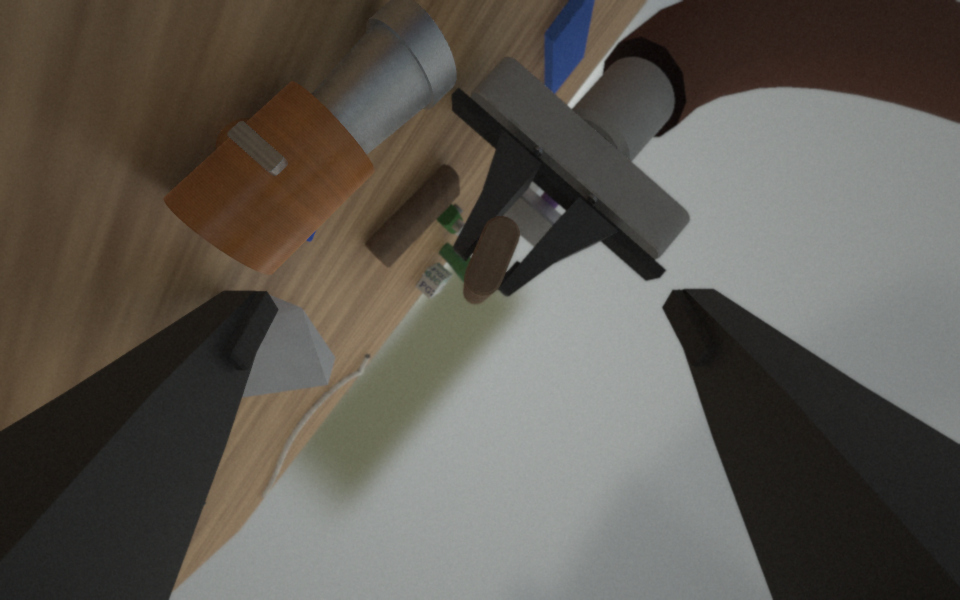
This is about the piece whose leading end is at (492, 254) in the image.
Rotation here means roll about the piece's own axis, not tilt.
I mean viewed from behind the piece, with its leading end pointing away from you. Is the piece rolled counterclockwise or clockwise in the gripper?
Clockwise
